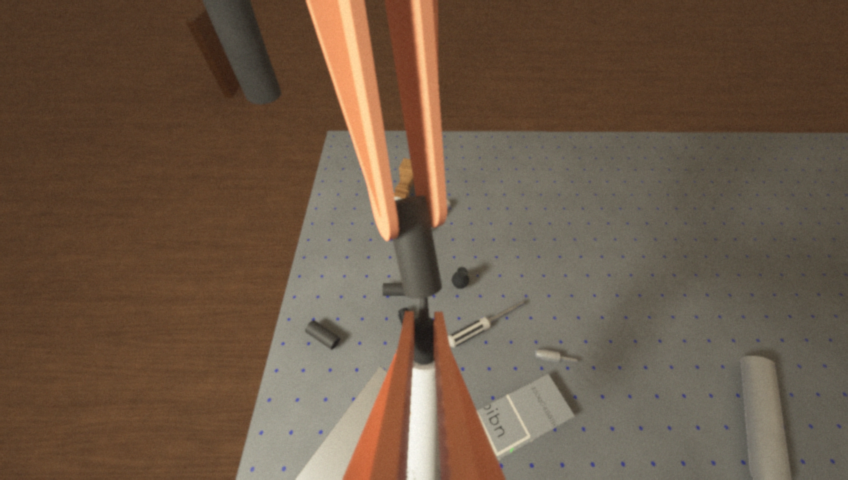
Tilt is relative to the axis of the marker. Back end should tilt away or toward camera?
toward

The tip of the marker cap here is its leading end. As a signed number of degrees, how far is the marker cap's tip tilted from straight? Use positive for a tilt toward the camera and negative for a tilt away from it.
+3°

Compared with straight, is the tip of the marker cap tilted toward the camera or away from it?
The tip is tilted 3° toward the camera.

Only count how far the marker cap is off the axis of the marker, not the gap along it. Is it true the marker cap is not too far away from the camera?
Yes

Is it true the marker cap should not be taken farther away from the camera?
No

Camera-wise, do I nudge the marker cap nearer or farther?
farther

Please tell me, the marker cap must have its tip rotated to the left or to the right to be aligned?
To the left.
